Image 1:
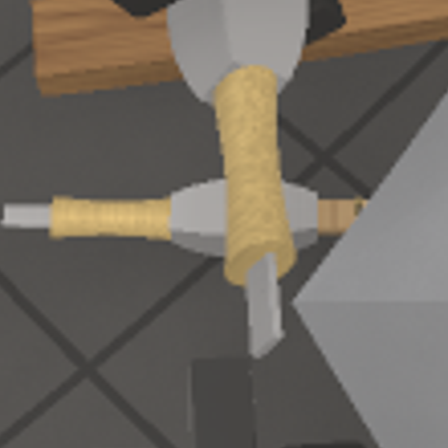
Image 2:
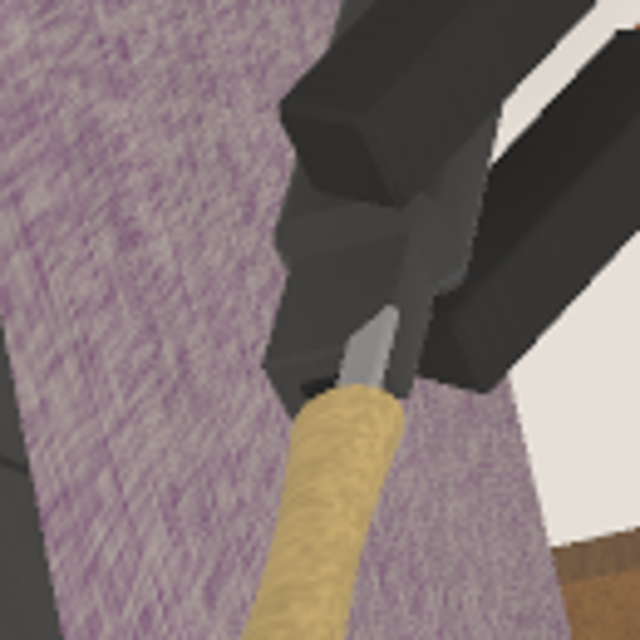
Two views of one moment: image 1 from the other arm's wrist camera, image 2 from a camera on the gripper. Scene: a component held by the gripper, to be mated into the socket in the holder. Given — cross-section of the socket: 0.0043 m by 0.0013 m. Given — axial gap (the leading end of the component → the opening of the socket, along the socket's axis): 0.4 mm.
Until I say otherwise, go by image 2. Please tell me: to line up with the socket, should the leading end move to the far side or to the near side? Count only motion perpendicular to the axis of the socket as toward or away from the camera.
far side
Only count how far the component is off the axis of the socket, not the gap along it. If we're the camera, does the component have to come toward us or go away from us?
away from us
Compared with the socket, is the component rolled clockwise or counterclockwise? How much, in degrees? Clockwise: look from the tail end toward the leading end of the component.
counterclockwise, 28.2°
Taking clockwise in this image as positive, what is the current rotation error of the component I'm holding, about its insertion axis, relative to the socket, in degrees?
-28.2°
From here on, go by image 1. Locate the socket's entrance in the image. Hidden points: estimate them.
[219, 377]
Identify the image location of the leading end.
[267, 347]
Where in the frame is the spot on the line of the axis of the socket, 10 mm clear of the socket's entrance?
[213, 279]
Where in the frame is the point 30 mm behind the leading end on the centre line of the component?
[243, 76]
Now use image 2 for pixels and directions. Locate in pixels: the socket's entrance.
[334, 384]
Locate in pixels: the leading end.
[374, 325]
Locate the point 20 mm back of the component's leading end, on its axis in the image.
[307, 583]
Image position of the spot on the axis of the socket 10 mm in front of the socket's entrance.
[302, 506]
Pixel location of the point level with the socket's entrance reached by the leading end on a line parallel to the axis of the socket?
[375, 321]
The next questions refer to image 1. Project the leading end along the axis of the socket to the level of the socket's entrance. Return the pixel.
[267, 351]
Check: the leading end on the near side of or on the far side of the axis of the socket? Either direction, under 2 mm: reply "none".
near side
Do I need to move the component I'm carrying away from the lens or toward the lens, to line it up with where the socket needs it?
I need to move it away from the lens.
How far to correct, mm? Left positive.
4.1 mm
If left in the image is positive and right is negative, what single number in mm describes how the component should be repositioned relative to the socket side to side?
+4.1 mm
